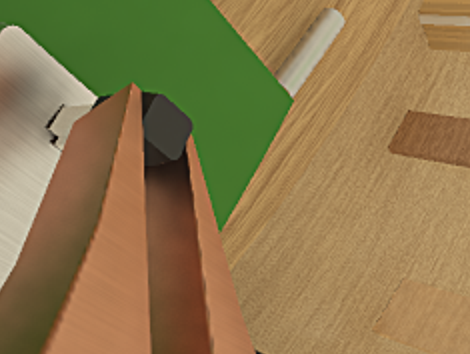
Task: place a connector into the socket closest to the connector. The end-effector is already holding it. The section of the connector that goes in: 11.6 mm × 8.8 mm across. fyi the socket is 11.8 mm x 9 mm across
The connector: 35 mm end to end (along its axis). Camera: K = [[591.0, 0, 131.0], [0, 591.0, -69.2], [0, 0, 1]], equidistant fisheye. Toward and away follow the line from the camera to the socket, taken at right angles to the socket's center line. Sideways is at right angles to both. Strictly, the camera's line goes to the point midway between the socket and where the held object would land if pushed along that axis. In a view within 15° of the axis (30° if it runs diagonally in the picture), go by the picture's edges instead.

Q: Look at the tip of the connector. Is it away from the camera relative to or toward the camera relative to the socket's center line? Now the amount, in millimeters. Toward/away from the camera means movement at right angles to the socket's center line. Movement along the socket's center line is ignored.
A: toward, 0.2 mm
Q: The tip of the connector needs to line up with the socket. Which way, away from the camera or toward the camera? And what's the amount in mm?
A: away, 0.2 mm
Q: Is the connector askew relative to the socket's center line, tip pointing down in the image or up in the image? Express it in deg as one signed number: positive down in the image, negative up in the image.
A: 14
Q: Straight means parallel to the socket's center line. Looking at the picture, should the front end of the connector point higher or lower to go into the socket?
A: higher
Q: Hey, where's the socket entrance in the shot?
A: [70, 128]
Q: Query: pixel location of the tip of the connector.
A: [72, 132]
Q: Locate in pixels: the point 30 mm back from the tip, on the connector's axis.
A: [152, 128]
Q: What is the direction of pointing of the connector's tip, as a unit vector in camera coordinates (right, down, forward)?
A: [-0.62, 0.29, 0.73]
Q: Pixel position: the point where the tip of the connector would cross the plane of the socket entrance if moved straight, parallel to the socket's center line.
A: [68, 130]
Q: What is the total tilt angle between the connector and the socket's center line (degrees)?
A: 15°
